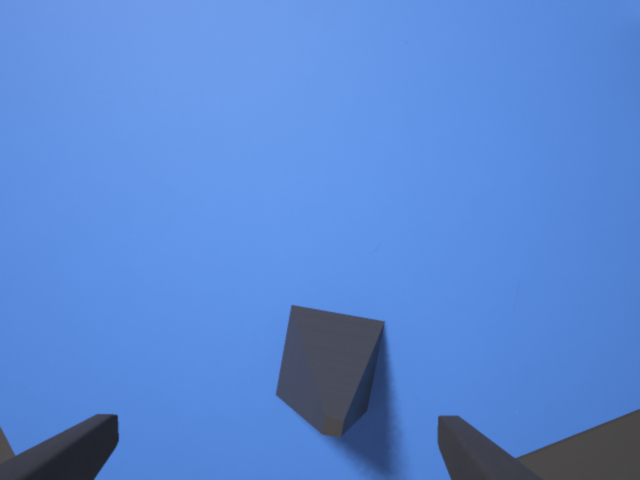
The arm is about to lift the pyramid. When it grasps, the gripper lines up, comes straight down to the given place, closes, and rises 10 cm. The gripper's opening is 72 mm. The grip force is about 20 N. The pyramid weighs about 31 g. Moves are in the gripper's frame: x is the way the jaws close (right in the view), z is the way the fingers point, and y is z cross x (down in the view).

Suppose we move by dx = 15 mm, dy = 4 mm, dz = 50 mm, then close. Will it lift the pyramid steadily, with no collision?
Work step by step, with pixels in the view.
Open fingertips: (234, 359) and (440, 359)
Their height above the table: 33 mm
Way in: clear.
The fingers overlap it by 8 mm from their tips.
They only catch its edge, so the first finger pushes it aside.
Answer: No
